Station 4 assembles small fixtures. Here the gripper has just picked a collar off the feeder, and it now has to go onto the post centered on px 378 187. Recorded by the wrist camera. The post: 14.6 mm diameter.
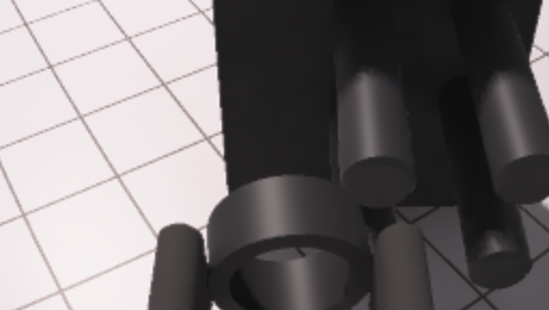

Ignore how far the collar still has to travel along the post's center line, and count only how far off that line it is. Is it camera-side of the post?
Yes.
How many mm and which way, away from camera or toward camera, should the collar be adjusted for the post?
15.8 mm away from the camera.
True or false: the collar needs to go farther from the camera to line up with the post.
True
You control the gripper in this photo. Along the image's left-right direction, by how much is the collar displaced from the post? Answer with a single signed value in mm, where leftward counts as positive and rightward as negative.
+16.1 mm
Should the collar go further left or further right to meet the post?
right
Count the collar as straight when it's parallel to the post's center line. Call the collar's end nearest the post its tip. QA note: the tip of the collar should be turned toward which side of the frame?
Right
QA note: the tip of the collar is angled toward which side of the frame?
Left
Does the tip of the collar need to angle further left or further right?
Further right
